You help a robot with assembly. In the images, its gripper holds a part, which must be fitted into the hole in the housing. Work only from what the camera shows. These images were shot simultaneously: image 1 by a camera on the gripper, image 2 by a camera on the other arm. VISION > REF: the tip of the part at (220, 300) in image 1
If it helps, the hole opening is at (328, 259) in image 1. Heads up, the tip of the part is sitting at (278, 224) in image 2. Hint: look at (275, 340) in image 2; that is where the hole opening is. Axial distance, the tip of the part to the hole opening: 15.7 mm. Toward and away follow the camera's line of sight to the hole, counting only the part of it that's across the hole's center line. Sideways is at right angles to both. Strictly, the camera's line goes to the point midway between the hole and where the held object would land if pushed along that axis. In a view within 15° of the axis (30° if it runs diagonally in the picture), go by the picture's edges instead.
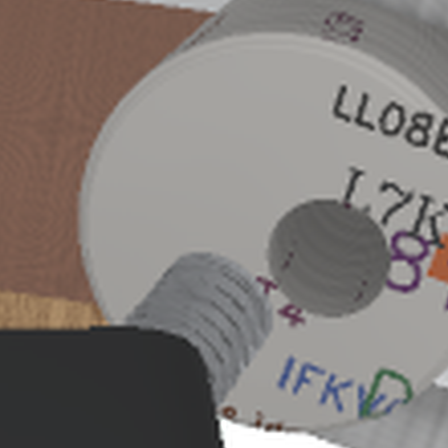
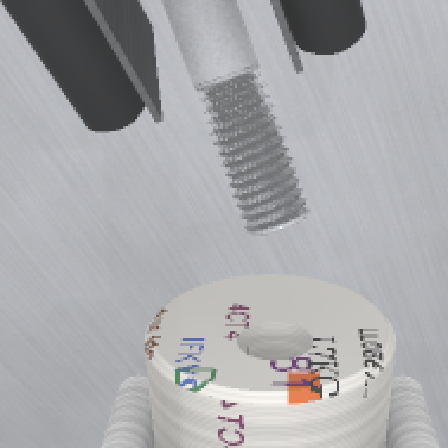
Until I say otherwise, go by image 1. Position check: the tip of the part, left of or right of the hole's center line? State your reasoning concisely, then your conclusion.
Tip at (220, 300), hole at (328, 259)
Gap along the axis ≈ 15.7 mm
Pushed straight in, it lands at (264, 230)
Its miss has a component of 70.3 px left
Scale that way ≈ 11.16 px/mm
Offset = 70.3 / 11.16 = 6.3 mm
So: Left

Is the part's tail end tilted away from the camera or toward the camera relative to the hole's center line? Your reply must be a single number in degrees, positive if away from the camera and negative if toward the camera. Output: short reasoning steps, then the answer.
If it were straight, the part would be seen about 28° from end-on
It's seen about 48° from end-on
Its tail end leans 48 - 28 = 20° away from the camera, so its tip points toward the camera
So: 20
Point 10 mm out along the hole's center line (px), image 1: (307, 304)
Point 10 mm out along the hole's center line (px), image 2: (275, 278)
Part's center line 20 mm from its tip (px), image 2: (232, 92)
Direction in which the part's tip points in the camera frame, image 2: [0.32, 0.87, 0.38]
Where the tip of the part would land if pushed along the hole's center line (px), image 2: (278, 319)
